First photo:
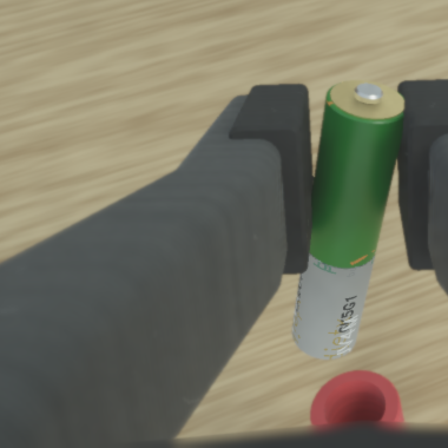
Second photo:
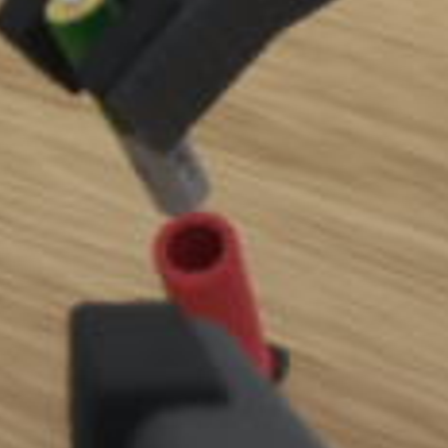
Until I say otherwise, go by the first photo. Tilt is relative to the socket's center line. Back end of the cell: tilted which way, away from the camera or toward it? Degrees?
Toward the camera, 4°
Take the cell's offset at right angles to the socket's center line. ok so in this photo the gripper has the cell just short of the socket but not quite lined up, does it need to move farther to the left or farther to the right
farther to the right
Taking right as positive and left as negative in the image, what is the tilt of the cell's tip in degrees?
-17°
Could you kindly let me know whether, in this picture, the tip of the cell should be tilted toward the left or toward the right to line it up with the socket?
The tip should be tilted toward the right.
